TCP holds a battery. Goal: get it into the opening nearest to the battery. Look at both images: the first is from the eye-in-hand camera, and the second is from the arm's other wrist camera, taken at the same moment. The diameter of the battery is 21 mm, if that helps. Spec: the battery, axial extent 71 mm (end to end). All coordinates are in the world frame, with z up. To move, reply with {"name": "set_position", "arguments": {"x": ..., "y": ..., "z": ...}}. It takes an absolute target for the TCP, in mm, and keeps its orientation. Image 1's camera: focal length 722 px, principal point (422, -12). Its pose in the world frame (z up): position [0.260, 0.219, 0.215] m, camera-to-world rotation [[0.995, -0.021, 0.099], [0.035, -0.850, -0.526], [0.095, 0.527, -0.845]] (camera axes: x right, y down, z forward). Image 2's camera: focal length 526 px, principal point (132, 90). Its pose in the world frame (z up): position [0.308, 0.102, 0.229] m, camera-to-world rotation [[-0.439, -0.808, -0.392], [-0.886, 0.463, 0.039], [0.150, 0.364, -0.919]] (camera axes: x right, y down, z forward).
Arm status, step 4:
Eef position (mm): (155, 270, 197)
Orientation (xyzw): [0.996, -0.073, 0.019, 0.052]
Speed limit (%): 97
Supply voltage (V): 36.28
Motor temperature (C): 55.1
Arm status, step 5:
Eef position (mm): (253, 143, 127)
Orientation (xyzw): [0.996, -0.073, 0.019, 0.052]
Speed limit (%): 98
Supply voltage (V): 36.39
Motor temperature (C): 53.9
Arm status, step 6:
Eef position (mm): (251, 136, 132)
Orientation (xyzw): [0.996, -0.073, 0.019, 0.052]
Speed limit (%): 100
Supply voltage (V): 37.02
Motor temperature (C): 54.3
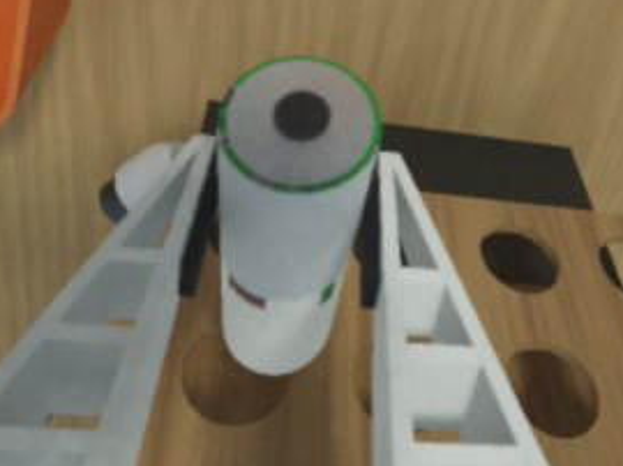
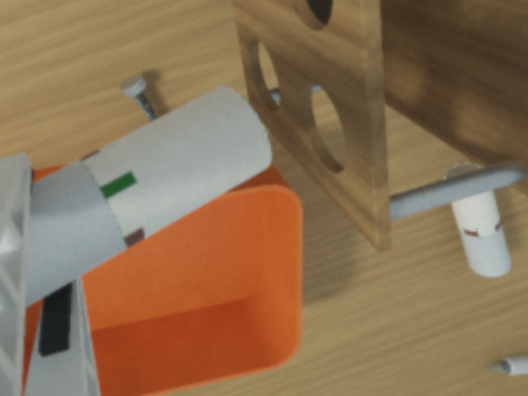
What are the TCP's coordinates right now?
(251, 136, 132)
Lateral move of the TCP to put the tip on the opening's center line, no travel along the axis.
{"name": "set_position", "arguments": {"x": 246, "y": 137, "z": 132}}
